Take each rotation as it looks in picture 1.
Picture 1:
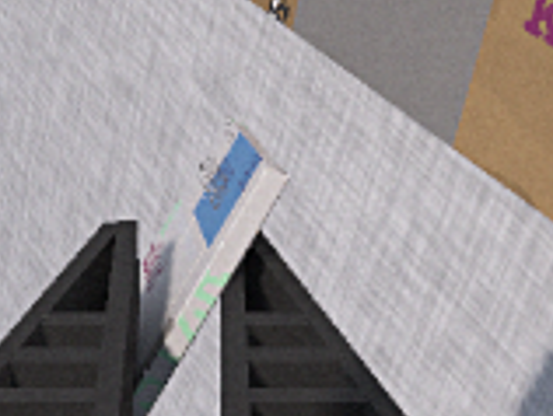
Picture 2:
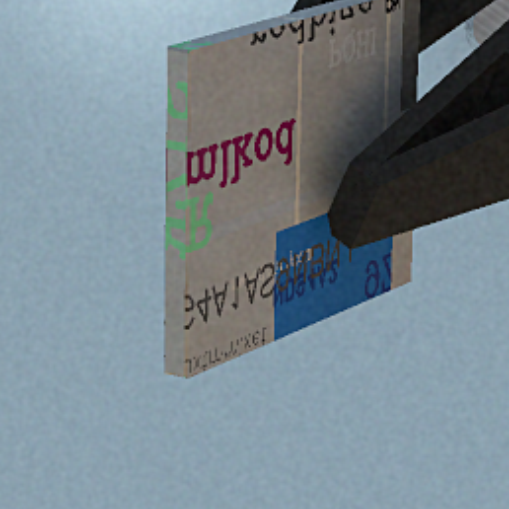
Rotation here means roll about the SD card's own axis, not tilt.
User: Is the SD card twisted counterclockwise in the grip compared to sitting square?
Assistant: No
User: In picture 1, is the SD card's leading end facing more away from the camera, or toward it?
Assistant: Away
